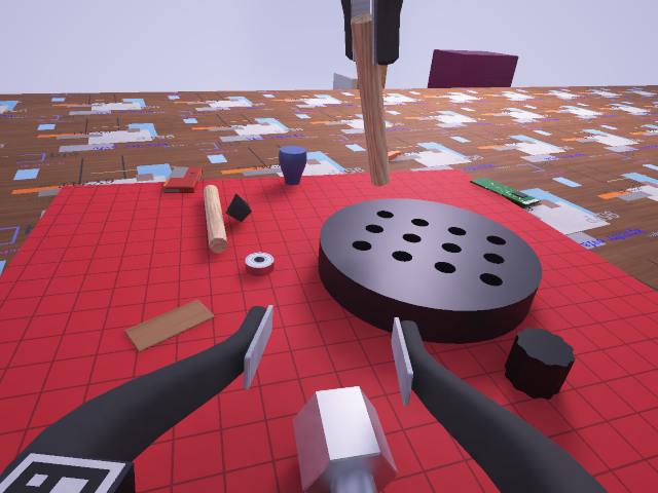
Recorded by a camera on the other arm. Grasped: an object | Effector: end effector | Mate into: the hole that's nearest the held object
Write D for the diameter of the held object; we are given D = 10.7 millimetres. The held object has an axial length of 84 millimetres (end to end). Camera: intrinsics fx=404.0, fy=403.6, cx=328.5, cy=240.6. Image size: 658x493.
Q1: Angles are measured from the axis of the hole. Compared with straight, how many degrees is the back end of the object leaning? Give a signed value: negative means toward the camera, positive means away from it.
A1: -18°

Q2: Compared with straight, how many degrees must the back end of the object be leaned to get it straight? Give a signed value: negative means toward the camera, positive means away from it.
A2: +18°

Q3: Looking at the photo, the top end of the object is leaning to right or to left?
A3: left
